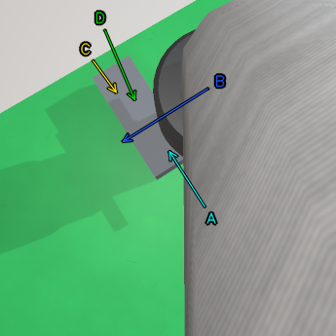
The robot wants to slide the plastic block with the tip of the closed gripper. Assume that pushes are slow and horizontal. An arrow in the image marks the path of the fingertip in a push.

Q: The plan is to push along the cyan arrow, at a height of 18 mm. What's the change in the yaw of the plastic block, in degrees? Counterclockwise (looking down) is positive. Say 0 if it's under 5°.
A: 0
